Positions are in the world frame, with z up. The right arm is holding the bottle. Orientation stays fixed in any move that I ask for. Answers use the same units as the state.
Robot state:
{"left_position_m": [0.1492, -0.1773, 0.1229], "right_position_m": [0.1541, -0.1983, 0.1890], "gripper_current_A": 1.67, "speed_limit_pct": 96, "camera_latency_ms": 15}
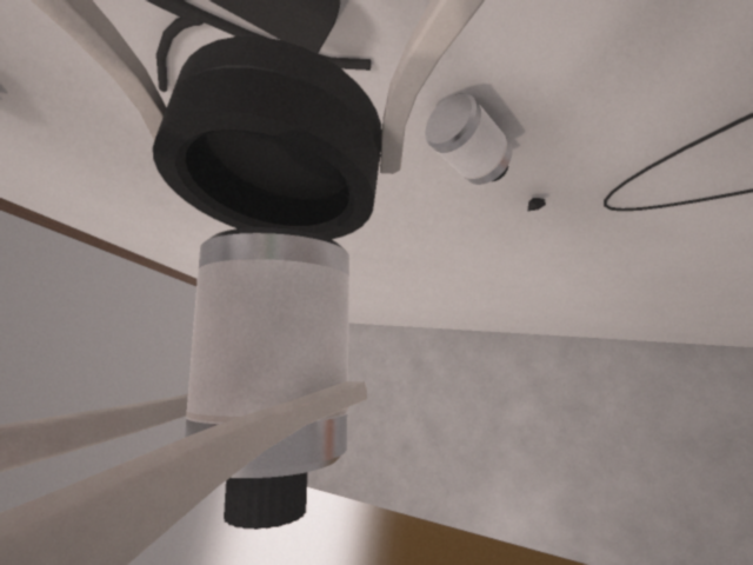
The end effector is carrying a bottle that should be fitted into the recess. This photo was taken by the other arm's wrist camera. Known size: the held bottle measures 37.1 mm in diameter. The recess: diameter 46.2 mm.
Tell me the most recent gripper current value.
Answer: 1.67 A
